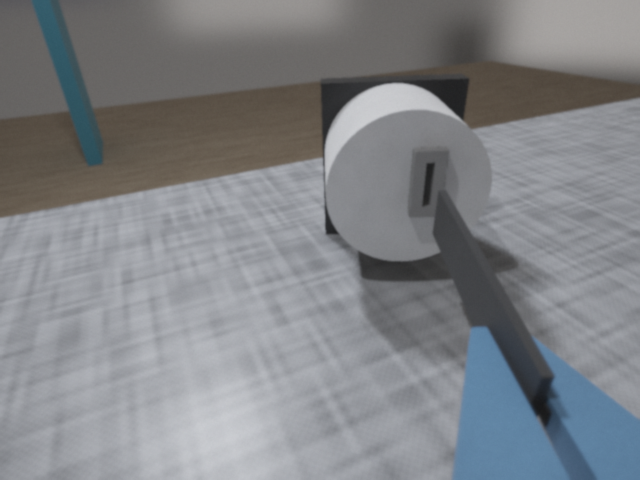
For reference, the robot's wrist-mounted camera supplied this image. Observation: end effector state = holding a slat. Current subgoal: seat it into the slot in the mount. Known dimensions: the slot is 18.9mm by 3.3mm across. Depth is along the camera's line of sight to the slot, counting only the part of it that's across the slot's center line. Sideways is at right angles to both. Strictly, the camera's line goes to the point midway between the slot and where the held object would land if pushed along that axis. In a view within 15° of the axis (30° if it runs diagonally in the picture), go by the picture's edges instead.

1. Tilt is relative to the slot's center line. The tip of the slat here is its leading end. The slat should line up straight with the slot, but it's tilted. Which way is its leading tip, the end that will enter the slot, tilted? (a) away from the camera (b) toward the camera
b

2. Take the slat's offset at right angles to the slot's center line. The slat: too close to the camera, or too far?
Too far

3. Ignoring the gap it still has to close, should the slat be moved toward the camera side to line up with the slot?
Yes

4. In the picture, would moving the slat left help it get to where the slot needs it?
No

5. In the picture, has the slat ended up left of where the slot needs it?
Yes

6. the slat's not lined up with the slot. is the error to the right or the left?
to the left
